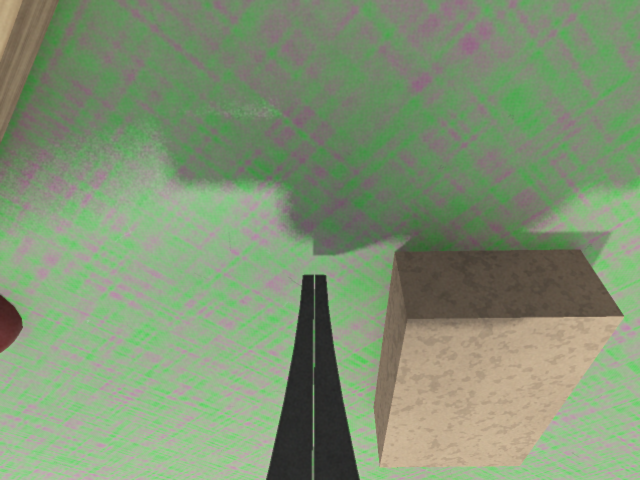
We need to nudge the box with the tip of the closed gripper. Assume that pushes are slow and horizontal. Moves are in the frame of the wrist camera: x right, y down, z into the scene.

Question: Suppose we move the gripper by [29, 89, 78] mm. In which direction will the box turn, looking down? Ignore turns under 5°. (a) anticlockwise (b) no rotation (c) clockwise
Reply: b

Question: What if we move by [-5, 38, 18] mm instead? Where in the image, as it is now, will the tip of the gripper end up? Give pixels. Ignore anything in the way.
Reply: [296, 405]
